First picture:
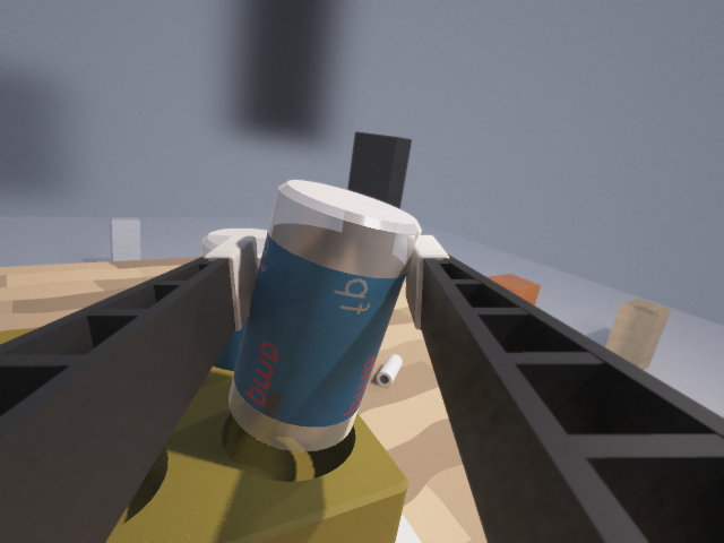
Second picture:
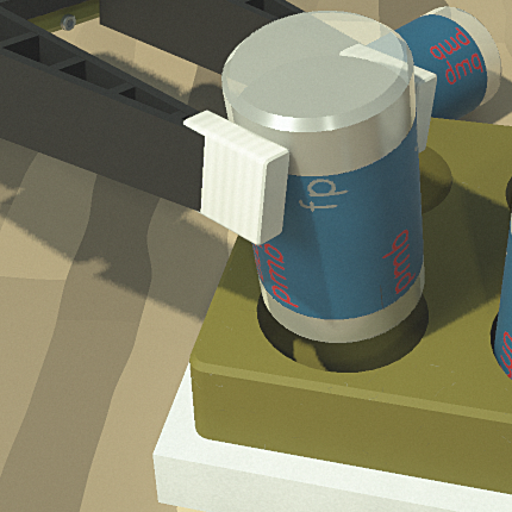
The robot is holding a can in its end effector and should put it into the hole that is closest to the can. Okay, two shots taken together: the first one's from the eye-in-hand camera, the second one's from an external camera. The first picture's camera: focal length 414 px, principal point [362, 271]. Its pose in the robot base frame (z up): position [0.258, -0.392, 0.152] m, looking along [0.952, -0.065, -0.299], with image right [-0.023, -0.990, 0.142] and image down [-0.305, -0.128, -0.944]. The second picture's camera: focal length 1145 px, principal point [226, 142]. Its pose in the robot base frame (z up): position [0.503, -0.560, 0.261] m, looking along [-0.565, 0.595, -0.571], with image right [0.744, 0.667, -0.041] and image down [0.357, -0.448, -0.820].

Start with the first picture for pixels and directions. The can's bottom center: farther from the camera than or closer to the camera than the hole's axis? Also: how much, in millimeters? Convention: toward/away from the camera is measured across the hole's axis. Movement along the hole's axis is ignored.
0 mm
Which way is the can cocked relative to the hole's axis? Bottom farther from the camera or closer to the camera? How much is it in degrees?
farther, 1°
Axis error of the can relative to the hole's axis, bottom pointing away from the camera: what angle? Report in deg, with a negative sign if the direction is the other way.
1
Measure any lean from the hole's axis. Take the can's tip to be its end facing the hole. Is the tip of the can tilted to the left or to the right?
The tip is tilted to the left.
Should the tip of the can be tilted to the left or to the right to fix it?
The tip should be tilted to the right.
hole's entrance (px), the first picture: [290, 429]
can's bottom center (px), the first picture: [291, 408]
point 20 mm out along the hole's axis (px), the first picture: [296, 377]
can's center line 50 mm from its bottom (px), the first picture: [333, 269]
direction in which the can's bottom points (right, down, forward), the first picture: [-0.29, 0.91, 0.29]
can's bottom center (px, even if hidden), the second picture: [342, 283]
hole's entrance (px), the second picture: [342, 309]
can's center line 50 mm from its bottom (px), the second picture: [324, 135]
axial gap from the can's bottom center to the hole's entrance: 8 mm
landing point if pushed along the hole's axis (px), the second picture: [342, 308]
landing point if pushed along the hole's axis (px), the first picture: [289, 430]
